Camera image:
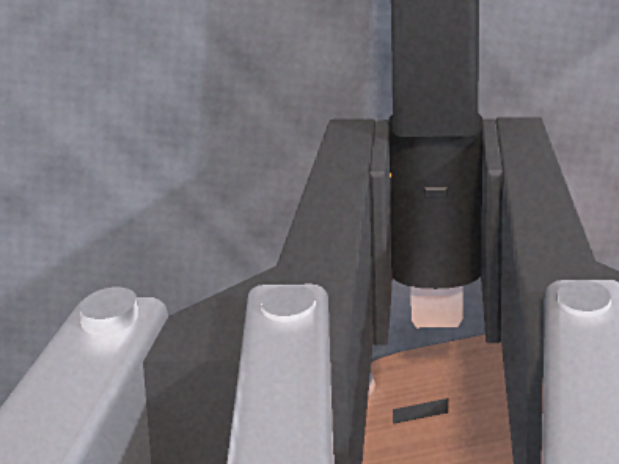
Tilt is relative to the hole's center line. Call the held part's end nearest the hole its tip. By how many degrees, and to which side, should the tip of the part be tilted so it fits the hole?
12° to the right
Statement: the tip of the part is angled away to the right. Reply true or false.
false
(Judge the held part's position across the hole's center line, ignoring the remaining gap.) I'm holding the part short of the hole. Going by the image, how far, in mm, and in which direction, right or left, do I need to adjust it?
5 mm, left
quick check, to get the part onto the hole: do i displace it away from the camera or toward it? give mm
toward the camera, 1 mm
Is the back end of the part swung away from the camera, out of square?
Yes
